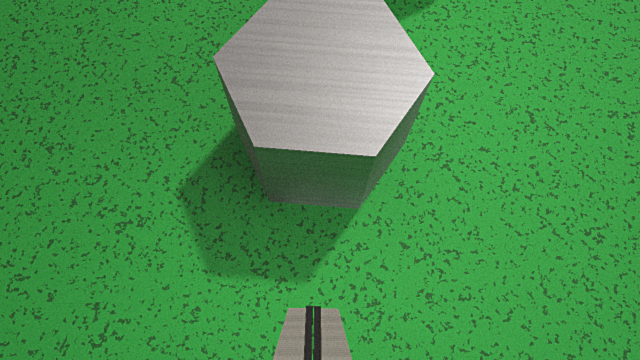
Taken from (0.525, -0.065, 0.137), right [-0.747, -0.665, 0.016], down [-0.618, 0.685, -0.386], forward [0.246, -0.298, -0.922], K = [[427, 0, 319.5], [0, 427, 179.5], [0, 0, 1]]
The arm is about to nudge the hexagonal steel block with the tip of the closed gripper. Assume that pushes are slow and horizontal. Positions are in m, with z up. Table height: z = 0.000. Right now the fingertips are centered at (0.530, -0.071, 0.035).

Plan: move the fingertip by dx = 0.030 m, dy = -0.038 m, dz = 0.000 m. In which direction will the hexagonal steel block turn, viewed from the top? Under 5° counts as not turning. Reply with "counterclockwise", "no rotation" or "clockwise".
no rotation

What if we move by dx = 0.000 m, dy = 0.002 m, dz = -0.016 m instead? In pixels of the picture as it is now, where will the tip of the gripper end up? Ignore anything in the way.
(307, 333)

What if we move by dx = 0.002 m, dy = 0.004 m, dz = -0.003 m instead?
(295, 328)

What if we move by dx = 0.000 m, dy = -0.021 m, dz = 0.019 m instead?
(385, 229)
